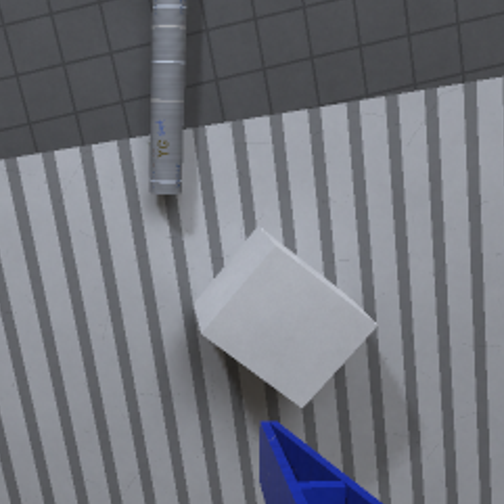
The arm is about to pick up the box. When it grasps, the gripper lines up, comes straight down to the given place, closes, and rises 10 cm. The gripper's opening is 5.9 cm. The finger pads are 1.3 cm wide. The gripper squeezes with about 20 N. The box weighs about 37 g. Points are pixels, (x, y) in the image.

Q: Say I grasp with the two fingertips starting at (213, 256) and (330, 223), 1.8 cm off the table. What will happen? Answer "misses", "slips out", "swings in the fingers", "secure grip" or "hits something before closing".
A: slips out
